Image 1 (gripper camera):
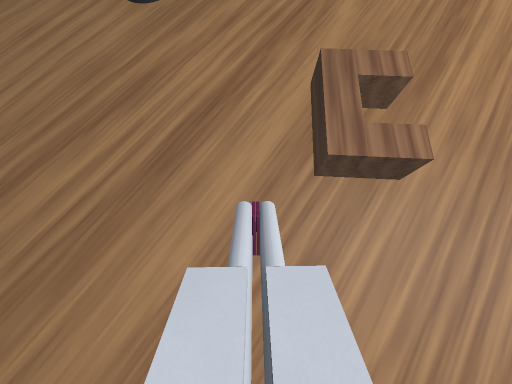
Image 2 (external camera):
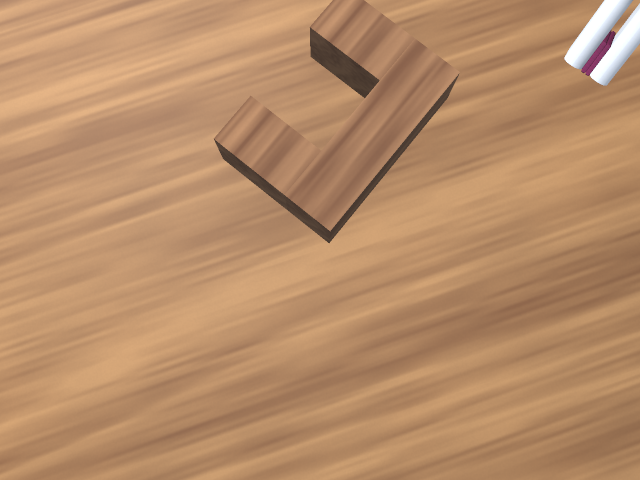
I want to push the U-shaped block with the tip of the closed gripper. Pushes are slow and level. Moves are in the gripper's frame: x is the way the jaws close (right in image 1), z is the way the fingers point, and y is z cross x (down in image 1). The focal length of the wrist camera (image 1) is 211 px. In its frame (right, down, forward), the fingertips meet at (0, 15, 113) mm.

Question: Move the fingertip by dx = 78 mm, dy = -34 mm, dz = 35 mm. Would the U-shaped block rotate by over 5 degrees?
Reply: Yes.

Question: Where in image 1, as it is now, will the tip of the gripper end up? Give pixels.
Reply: (381, 139)
